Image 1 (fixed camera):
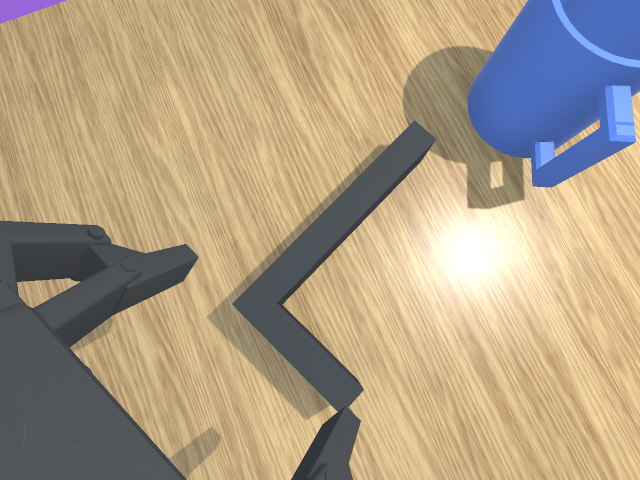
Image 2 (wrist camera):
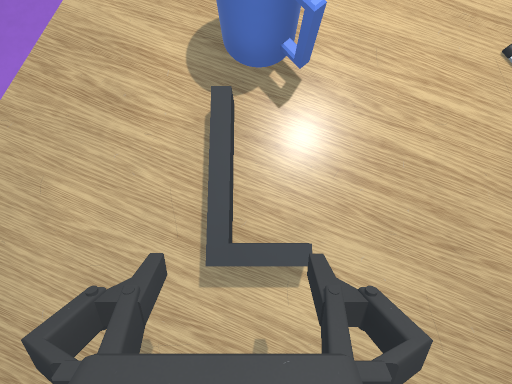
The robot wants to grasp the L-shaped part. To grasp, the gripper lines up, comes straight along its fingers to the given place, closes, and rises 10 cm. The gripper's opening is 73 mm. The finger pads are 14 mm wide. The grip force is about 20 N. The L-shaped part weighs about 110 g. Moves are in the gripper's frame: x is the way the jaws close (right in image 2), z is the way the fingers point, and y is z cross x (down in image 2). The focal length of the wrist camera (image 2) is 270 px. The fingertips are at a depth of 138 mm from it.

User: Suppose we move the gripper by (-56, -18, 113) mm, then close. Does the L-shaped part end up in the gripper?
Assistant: No.

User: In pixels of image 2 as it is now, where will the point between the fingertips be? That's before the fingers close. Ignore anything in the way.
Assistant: (179, 160)

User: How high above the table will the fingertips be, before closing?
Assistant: 23 mm

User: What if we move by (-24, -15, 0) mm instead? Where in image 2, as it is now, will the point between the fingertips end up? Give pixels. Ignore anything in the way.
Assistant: (186, 239)

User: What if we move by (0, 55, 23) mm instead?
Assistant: (241, 306)

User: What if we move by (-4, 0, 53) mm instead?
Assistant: (236, 213)

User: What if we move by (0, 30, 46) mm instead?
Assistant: (242, 254)
